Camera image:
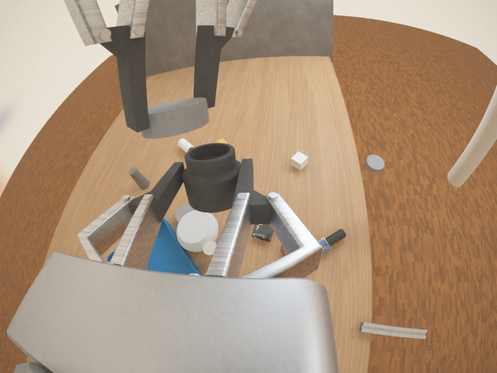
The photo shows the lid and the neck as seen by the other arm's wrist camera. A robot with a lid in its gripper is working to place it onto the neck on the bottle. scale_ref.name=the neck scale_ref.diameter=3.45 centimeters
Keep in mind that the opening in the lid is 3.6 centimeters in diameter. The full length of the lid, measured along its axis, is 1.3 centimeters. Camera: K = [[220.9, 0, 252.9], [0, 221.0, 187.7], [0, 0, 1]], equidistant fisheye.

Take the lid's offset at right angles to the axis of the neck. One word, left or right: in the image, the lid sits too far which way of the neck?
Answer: left

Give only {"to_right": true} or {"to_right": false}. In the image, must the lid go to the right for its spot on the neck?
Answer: {"to_right": true}

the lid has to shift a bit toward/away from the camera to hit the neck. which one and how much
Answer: away, 11.9 mm

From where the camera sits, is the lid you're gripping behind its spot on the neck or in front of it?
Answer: In front

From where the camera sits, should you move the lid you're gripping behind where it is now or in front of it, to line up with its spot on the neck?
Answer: Behind
